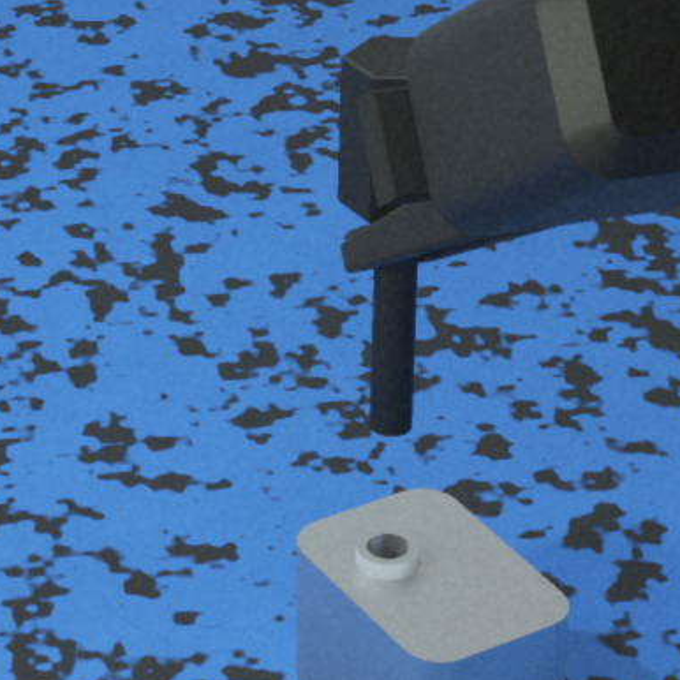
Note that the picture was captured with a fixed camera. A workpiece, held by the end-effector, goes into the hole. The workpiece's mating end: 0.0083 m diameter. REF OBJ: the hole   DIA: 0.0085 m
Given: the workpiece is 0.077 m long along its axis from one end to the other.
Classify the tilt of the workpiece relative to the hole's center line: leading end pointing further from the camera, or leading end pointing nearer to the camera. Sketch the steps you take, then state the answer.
If it were straight, the workpiece would be seen about 57° from end-on
It's seen about 61° from end-on
Its rear end leans 61 - 57 = 4° further from the camera, so its leading end points nearer to the camera
=> nearer

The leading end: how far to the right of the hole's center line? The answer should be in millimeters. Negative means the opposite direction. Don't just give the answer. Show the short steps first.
Leading end at (390, 427), hole at (388, 546)
Gap along the axis ≈ 27.5 mm
Pushed straight in, it lands at (388, 546)
Its miss has a component of 0.4 px to the right
Scale that way ≈ 5.15 px/mm
Offset = 0.4 / 5.15 = 0.1 mm
=> 0.1

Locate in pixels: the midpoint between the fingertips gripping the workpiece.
(384, 253)

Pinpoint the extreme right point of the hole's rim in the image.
(409, 546)

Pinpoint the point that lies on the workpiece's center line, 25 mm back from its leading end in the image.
(394, 311)

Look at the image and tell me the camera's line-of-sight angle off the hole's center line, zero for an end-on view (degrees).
55

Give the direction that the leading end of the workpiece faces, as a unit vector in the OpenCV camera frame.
[0.00, 0.91, 0.41]
